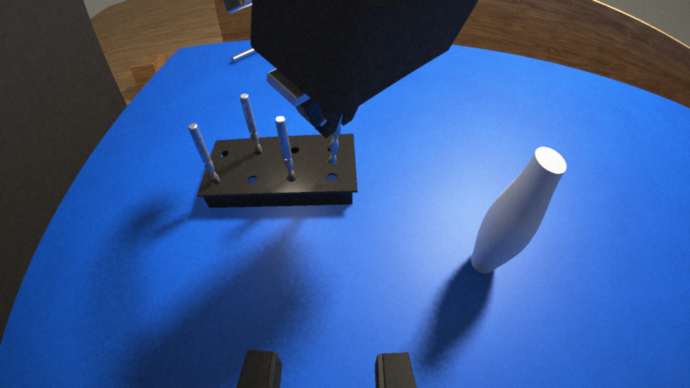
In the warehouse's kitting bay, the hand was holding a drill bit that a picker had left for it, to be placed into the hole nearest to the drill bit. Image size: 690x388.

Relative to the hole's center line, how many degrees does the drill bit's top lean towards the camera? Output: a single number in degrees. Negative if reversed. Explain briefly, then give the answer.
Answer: Lower end at (331, 162)
30 mm back along its center line: (335, 134)
If it were straight, that would be at (329, 130)
The difference has a component of 3.4 px nearer to the camera
At about 0.97 px/mm, that's 3.4 / 0.97 = 3.5 mm
Its top leans asin(3.5 / 30) = 7° that way, so its lower end points further from the camera
=> 7
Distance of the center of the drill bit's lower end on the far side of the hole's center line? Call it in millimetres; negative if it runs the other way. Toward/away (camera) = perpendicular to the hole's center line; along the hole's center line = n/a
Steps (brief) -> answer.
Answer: Lower end at (331, 162), hole at (332, 176)
Gap along the axis ≈ 15.9 mm
Pushed straight in, it lands at (332, 177)
Its miss has a component of 0.2 px nearer to the camera
Scale that way ≈ 0.97 px/mm
Offset = 0.2 / 0.97 = 0.2 mm
=> -0.2
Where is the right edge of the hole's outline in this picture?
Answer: (337, 176)
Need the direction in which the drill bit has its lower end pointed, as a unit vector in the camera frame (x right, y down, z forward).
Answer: [-0.11, 0.53, 0.84]
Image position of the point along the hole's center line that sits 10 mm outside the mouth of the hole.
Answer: (331, 167)
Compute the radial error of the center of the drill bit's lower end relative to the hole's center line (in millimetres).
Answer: 0.4
